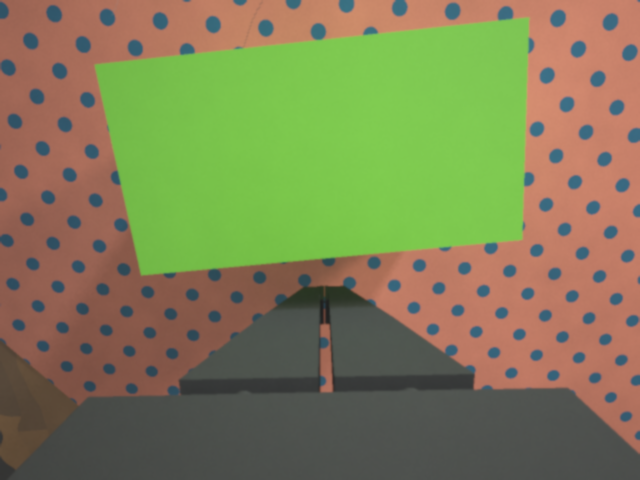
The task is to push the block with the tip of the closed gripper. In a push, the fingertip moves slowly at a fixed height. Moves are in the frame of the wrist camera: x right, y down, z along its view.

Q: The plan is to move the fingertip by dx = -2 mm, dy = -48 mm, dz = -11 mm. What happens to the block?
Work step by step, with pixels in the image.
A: The push goes from (324, 297) to (319, 181).
In the image, it goes mostly up.
The center of mass is at (320, 157).
The push's line passes through the center of mass.
Pushing up, through the center of mass, slides it with almost no turn.
Answer: It slides along with almost no turn.
